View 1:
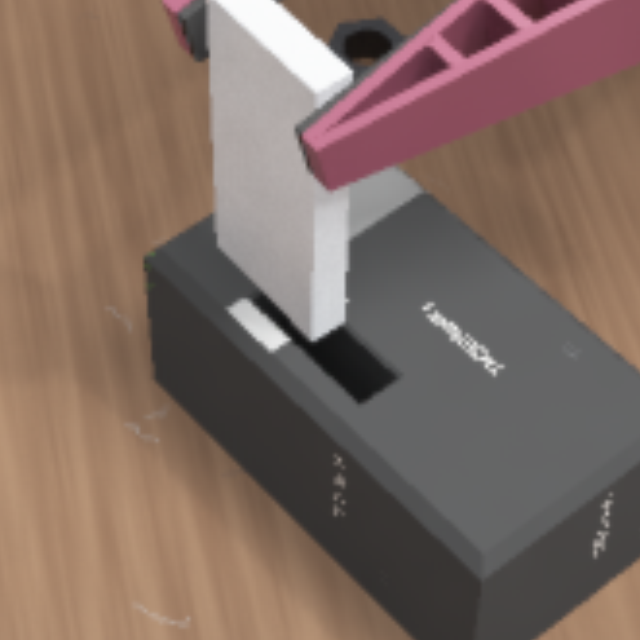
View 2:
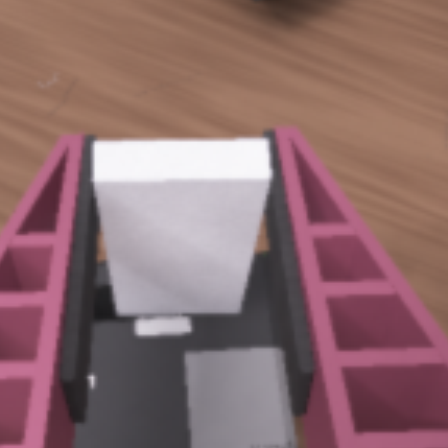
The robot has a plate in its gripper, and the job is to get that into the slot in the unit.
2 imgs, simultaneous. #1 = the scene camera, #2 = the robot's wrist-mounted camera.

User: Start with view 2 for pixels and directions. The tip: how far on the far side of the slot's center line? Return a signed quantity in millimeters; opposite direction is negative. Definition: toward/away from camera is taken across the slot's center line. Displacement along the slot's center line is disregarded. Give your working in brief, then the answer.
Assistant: View 2: tip at (178, 299), slot at (121, 301)
View 1: tip at (279, 283), slot at (323, 336)
Let g be the gap along the axis, d the offset away from view 2's camera, and s the offset to the right in view 2
s ≈ 10.1 mm
In view 2 it looks -1.5 mm out along the axis: 0.36 g + 0.93 d - 0.1 s = -1.5
In view 1 it looks 7.1 mm out along the axis: 0.61 g - 0.53 d + 0.58 s = 7.1
Solving: g = 1.2 mm, d = -1.0 mm
So: -1.0

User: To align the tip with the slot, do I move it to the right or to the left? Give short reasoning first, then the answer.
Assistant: Tip at (178, 299), slot at (121, 301)
Gap along the axis ≈ 1.1 mm
Pushed straight in, it lands at (178, 302)
Its miss has a component of 56.3 px to the right
Scale that way ≈ 5.58 px/mm
Offset = 56.3 / 5.58 = 10.1 mm
So: Left
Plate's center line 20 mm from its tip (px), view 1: (279, 185)
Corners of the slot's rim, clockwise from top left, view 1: (250, 298), (287, 274), (398, 375), (360, 402)
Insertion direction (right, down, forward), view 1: [0.03, 0.60, 0.80]
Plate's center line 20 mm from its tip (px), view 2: (179, 253)
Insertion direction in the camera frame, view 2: [-0.02, 0.50, 0.86]
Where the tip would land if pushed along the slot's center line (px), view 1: (279, 288)

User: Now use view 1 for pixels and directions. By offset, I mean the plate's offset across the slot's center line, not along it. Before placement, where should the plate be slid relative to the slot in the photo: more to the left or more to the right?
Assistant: It should be slid more to the right.

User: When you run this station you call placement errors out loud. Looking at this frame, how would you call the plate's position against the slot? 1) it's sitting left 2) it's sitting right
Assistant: 1
